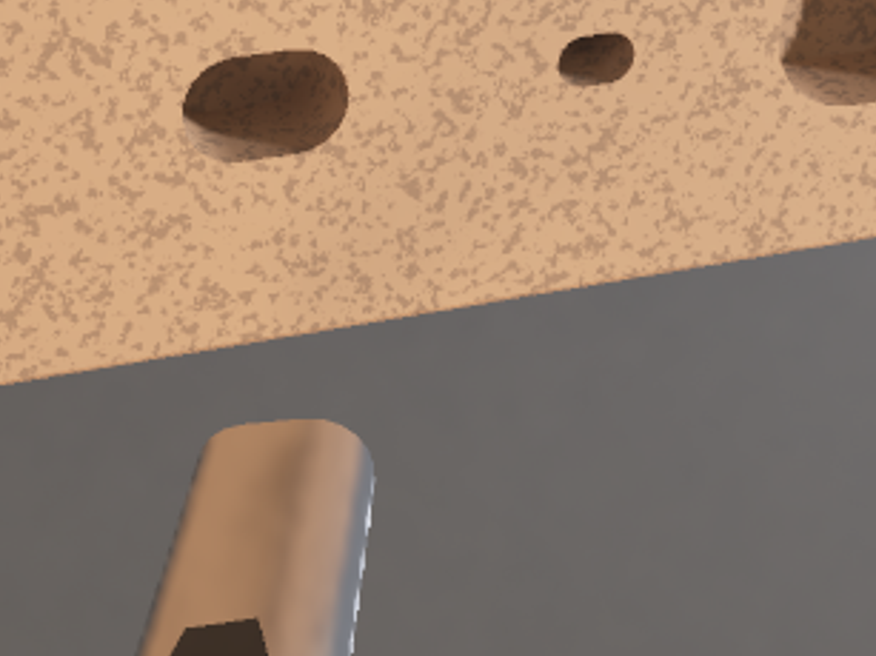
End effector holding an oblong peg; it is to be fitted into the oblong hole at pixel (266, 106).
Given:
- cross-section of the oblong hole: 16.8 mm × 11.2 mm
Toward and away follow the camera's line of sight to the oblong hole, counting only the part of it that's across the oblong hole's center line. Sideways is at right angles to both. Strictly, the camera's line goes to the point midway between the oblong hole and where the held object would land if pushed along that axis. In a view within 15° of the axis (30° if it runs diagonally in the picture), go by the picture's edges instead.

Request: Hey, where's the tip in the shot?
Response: (284, 474)

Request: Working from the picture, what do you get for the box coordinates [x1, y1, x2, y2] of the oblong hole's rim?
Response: [182, 49, 348, 162]

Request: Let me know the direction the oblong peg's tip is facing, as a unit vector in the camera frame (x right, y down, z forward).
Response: [0.14, -0.32, 0.94]

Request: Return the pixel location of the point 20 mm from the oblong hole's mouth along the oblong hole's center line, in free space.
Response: (322, 193)

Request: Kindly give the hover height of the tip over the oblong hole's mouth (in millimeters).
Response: 22.5

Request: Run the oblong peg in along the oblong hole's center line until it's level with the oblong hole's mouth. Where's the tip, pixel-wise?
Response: (229, 347)

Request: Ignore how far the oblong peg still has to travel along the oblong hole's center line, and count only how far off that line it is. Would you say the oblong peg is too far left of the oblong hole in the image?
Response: Yes

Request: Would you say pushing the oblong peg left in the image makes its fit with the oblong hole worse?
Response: Yes

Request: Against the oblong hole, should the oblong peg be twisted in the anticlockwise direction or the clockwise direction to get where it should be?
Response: clockwise

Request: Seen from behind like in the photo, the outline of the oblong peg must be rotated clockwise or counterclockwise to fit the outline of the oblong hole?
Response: clockwise

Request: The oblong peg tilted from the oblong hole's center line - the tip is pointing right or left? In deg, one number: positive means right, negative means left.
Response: 18.7

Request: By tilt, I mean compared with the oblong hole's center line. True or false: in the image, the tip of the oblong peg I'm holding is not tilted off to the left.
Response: True

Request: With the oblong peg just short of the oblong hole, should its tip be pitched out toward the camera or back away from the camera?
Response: Out toward the camera

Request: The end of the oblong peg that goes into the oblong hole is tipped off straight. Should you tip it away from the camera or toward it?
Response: toward

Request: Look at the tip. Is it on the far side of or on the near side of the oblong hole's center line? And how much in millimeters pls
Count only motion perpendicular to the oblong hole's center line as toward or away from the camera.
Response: 22.6 mm to the far side

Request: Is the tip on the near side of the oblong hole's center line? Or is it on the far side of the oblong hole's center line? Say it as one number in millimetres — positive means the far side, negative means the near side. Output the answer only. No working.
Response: 22.6

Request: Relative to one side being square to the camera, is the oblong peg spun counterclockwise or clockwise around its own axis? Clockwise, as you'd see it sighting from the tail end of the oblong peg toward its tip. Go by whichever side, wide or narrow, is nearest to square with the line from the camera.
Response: Counterclockwise
